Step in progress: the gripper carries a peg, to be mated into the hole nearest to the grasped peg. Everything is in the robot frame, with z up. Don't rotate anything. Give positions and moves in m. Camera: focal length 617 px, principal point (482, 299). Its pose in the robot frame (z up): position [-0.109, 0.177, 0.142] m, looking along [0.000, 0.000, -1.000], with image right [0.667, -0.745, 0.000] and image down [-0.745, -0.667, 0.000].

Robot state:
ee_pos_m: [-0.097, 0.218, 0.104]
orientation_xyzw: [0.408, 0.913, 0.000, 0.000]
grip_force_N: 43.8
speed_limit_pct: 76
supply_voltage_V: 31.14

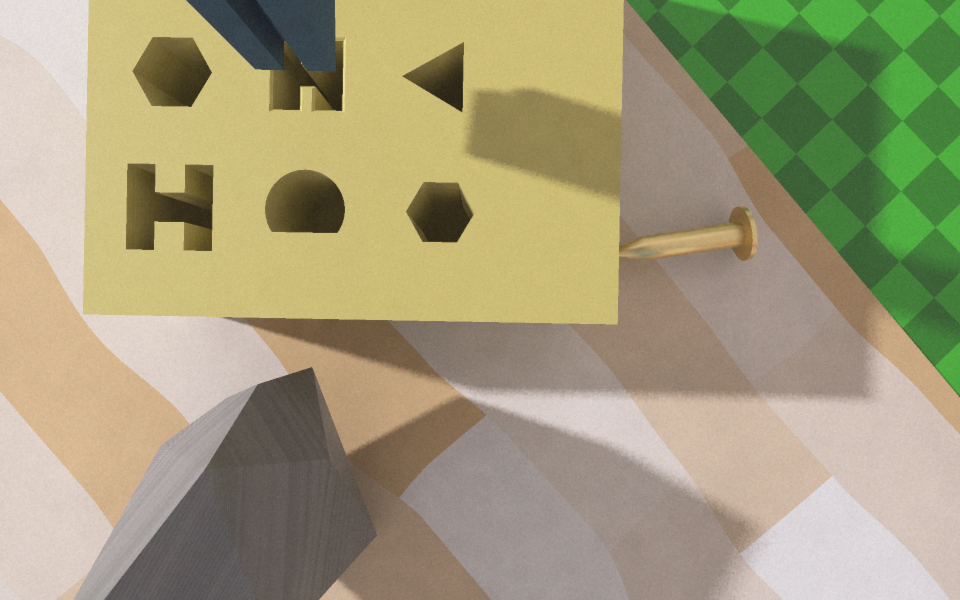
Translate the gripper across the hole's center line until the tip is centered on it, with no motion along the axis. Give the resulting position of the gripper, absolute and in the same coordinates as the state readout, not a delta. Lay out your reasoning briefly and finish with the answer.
Now at [-0.097, 0.218, 0.104]
Move by [-0.002, 0.002, 0.000]
x: -0.097 - 0.002 = -0.099
y: 0.218 + 0.002 = 0.220
z: 0.104 + 0.000 = 0.104
So: [-0.099, 0.220, 0.104]
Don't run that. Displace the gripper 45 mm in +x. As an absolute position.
[-0.052, 0.218, 0.104]
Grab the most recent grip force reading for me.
43.8 N
